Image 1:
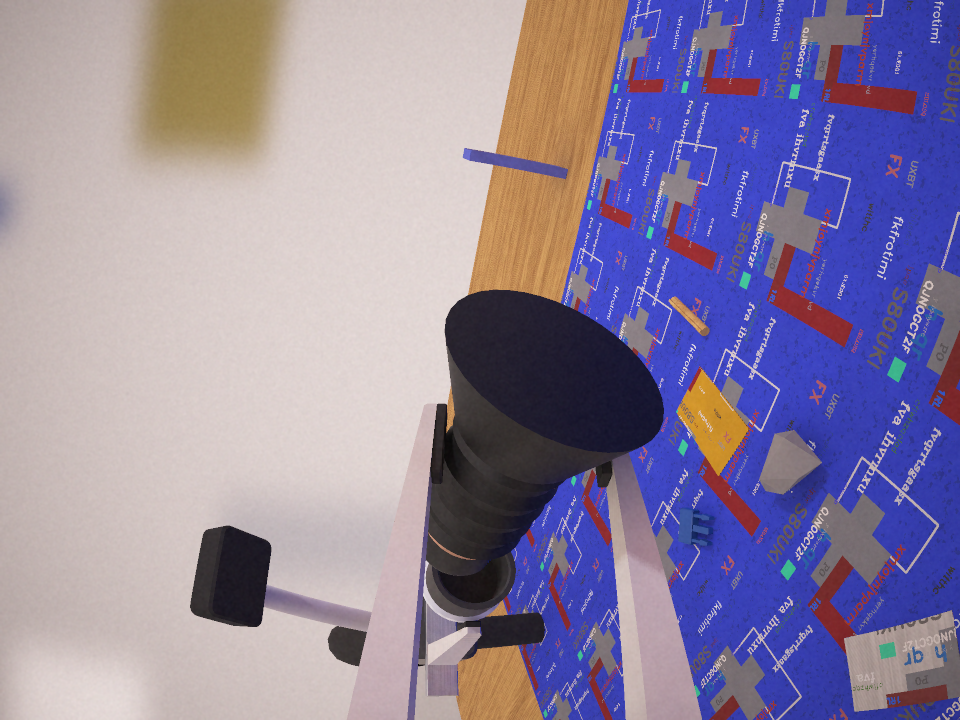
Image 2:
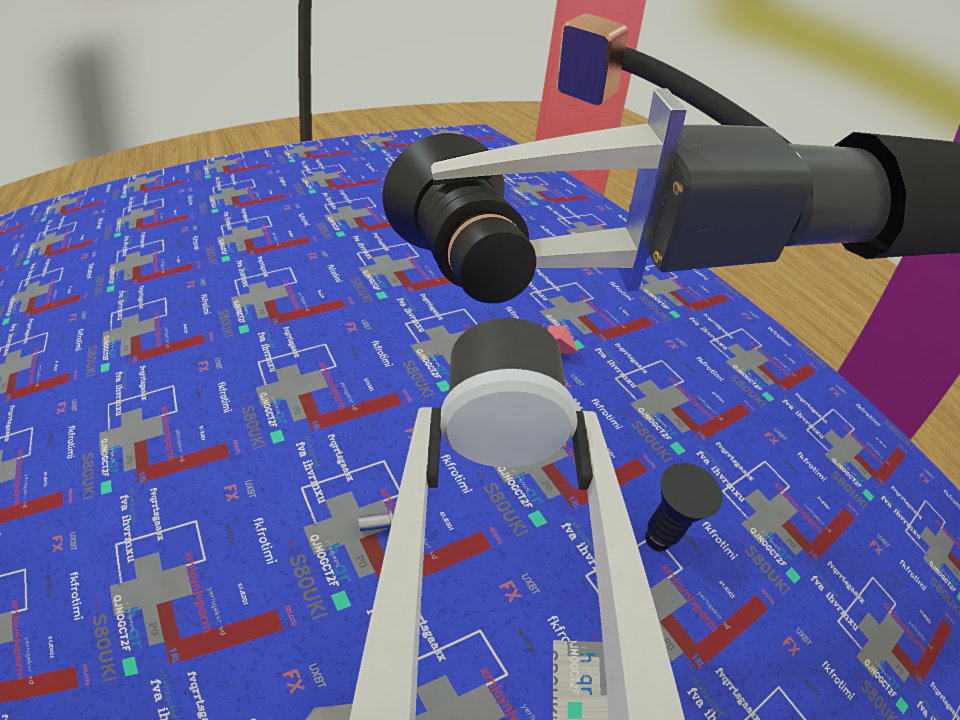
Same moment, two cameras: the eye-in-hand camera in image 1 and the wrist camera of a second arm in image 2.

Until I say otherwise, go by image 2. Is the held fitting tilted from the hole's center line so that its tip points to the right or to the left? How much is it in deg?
16° right
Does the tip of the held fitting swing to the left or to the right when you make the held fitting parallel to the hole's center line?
left
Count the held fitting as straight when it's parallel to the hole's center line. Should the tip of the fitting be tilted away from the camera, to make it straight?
Yes
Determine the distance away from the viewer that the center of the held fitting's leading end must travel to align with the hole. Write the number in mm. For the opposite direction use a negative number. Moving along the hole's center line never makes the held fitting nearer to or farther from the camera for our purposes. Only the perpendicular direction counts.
12
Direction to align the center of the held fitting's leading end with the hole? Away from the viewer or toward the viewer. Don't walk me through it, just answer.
away
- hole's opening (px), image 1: [474, 568]
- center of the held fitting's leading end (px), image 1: [453, 542]
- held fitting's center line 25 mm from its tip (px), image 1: [483, 493]
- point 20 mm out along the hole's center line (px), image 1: [487, 553]
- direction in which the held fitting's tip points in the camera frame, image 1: [-0.34, 0.75, 0.57]
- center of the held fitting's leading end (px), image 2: [499, 269]
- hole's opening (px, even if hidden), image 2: [505, 360]
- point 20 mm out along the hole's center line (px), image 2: [503, 311]
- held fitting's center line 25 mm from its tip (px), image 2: [475, 236]
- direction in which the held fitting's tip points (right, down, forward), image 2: [0.27, 0.57, -0.78]
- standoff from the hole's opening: 25 mm
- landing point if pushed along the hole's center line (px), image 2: [501, 326]
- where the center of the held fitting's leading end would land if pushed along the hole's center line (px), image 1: [441, 562]
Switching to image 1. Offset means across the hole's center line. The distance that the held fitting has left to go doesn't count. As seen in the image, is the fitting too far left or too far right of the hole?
Too far left
